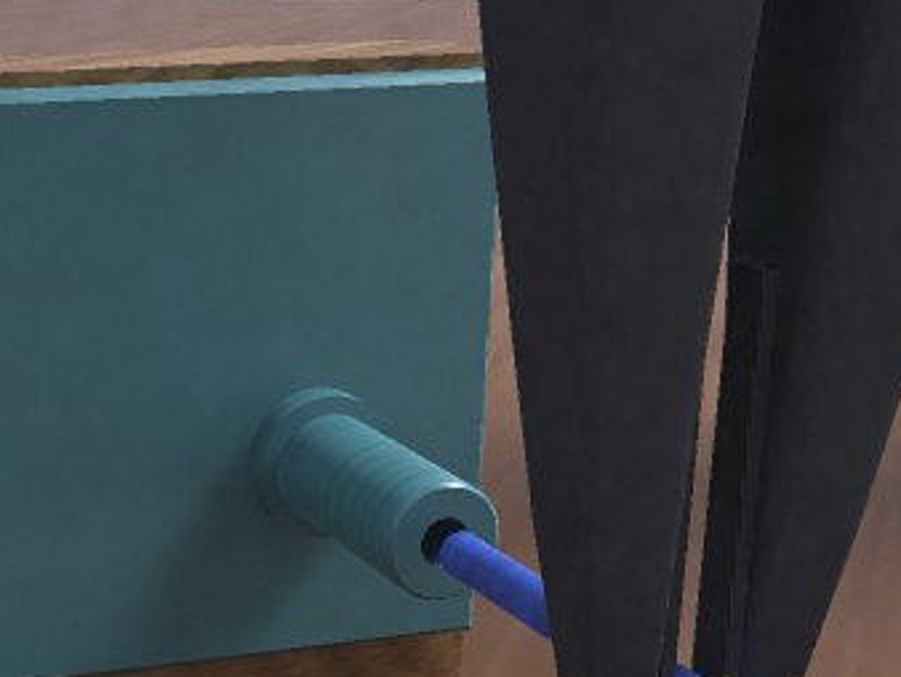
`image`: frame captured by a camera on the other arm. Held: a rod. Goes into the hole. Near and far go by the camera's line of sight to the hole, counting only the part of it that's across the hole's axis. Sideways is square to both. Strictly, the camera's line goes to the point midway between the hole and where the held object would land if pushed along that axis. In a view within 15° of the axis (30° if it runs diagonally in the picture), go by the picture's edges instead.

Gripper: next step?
It's lined up and straight, so slide it straight in.
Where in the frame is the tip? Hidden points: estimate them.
(459, 553)
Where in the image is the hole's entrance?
(445, 542)
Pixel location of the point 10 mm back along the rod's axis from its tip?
(510, 586)
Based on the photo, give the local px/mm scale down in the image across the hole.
10.3
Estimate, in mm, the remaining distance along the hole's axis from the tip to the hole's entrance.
3 mm
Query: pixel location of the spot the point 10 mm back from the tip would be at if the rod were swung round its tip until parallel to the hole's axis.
(510, 586)
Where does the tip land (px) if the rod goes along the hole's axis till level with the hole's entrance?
(445, 544)
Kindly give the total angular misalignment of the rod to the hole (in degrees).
0.1 degrees
